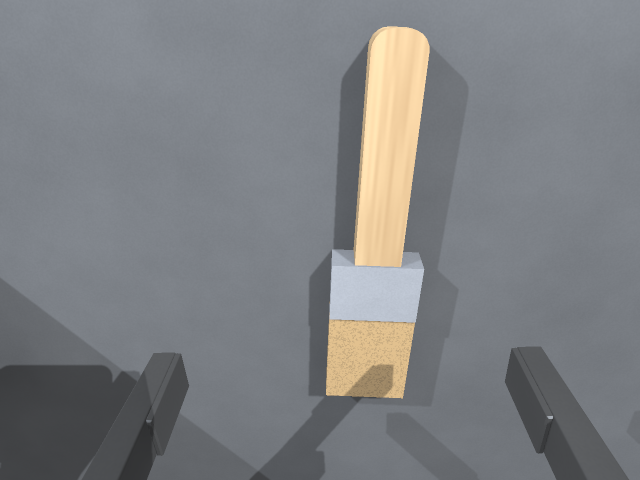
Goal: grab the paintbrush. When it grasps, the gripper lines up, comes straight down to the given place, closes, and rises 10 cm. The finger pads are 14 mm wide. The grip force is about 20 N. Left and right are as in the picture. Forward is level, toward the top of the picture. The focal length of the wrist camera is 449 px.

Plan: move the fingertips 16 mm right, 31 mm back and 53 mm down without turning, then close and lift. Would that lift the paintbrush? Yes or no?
Yes
